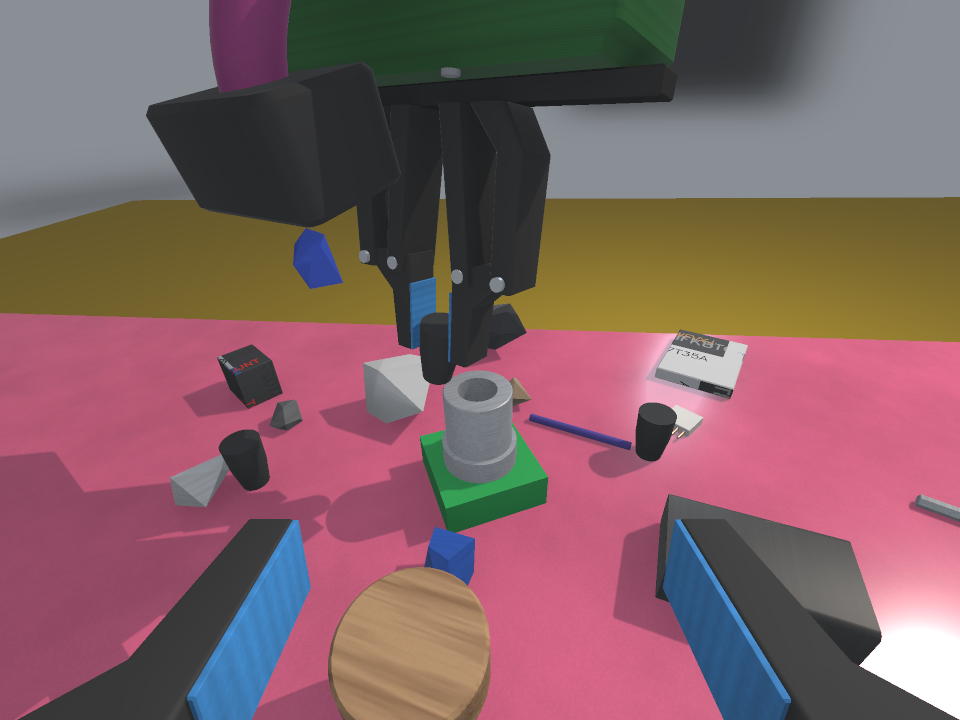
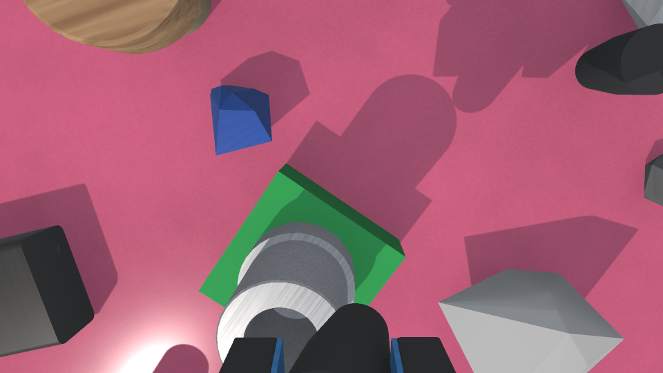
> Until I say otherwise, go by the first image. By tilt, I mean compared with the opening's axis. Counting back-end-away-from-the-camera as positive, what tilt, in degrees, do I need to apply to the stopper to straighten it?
7.4 degrees

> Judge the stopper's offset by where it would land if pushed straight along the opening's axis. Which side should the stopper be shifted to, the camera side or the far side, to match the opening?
The camera side, 6 mm.

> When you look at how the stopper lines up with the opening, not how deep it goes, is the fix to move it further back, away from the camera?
No

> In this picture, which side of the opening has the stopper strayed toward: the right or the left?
It has strayed toward the left.

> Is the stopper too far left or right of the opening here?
left

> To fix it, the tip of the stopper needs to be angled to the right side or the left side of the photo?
It needs to be angled to the right side.

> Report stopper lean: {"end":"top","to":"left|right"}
{"end":"top","to":"right"}

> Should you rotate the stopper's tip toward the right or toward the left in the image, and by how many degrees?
Toward the right, 9.2°
